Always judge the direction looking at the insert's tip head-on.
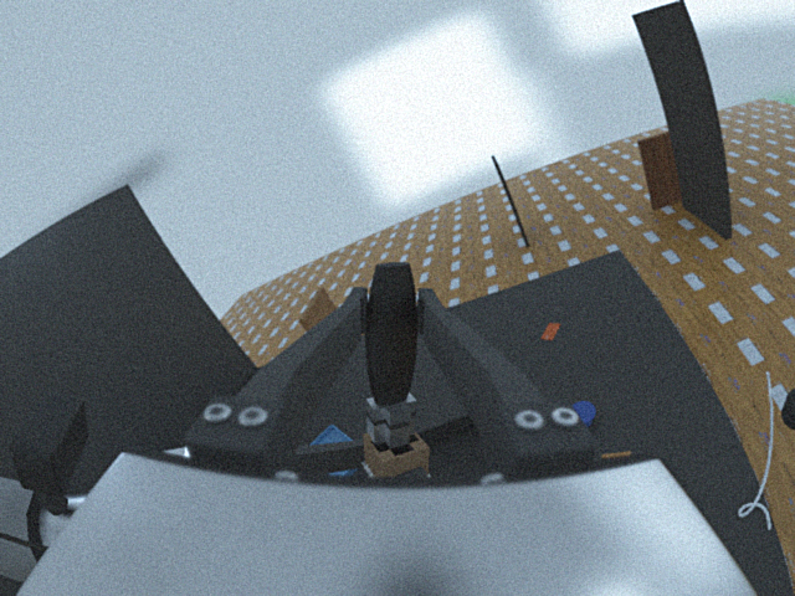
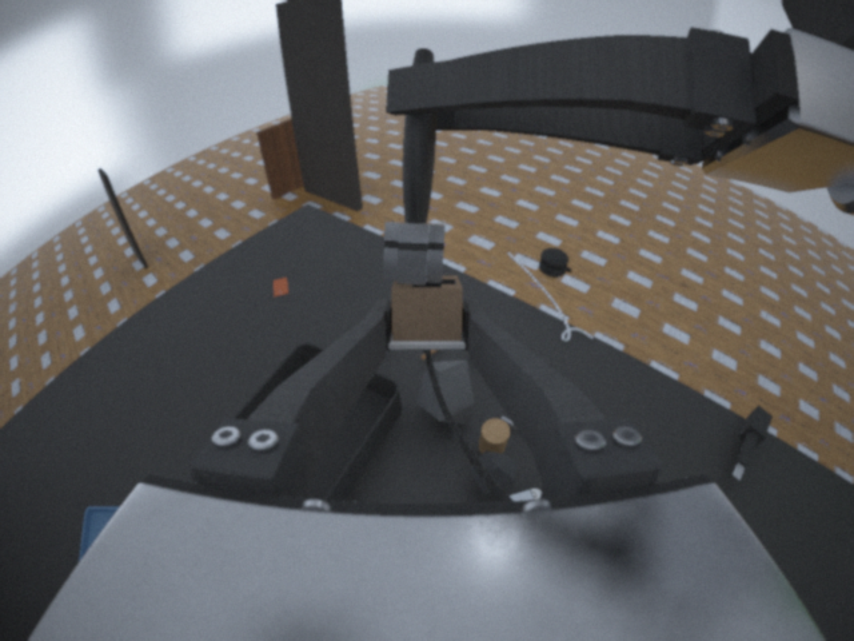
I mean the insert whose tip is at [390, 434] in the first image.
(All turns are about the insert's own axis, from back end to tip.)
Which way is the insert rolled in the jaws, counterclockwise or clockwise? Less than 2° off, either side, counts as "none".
clockwise
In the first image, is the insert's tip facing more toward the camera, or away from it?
away
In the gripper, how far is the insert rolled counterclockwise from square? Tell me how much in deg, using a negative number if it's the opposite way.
-23
